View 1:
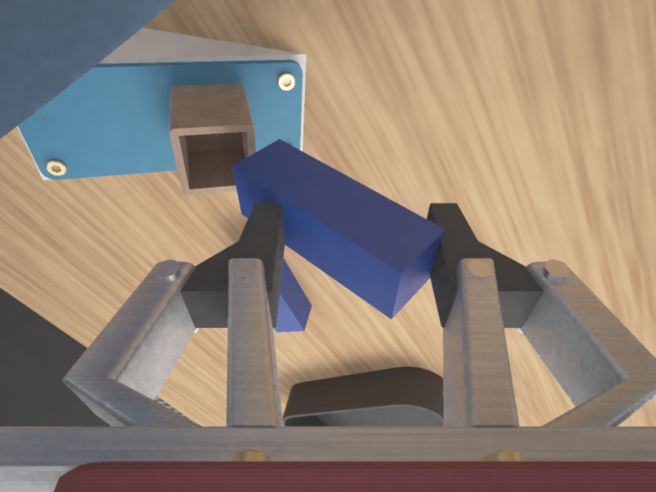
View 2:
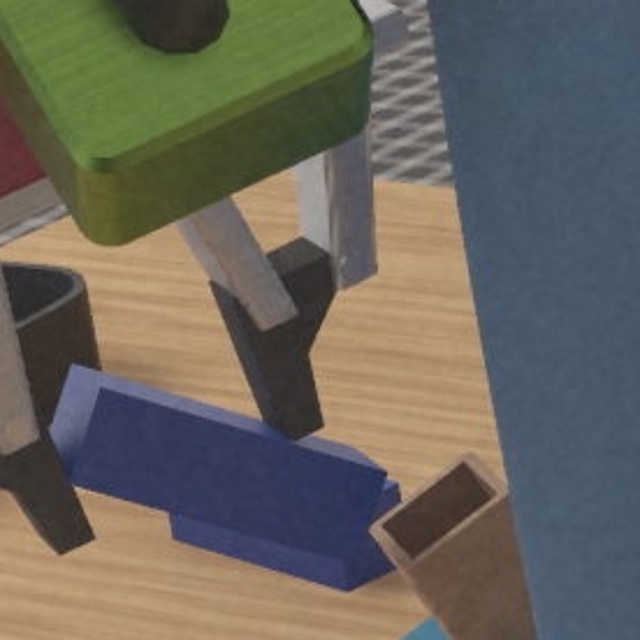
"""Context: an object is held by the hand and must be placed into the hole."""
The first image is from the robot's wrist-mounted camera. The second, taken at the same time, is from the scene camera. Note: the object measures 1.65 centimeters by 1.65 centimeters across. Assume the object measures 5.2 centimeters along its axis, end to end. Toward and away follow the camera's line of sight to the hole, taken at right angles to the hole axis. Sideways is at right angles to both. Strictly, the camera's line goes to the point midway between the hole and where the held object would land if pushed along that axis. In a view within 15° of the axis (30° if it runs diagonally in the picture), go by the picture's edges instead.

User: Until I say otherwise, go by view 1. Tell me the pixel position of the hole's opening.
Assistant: (217,161)

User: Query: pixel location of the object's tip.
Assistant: (260,177)

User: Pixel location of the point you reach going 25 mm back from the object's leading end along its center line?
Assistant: (327,219)

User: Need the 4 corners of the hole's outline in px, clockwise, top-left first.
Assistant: (178,135), (246,131), (250,184), (189,189)

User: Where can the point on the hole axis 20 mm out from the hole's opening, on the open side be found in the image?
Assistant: (222,206)

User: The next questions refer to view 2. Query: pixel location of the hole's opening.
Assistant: (438,509)

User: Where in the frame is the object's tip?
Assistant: (355,505)

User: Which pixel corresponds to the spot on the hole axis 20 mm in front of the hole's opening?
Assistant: (374,421)

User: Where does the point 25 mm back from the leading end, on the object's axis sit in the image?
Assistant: (220,466)

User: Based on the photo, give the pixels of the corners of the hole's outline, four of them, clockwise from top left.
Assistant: (380,525), (464,460), (498,493), (412,560)

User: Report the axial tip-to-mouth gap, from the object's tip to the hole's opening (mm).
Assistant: 11

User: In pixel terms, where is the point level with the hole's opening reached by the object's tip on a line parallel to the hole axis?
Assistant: (389,551)

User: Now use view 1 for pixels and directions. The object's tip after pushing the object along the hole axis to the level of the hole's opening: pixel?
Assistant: (255,155)

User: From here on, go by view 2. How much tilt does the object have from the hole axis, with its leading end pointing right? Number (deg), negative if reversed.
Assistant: 34

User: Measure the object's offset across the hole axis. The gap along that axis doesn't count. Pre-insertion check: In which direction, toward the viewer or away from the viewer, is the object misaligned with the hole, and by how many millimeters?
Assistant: Toward the viewer, 2 mm

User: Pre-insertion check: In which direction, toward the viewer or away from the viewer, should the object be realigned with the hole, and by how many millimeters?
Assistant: Away from the viewer, 2 mm

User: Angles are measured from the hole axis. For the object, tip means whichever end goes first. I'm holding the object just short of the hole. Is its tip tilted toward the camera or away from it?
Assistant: Away from the camera.

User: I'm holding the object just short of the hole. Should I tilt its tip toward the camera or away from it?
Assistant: Toward the camera.

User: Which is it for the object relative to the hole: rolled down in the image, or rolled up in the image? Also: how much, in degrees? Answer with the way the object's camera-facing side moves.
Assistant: 4 degrees up

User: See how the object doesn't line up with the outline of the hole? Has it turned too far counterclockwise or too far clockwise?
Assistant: counterclockwise

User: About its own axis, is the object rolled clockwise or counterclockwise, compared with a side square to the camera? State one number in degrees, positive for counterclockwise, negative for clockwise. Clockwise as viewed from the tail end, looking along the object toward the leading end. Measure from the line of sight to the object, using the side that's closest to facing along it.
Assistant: -9
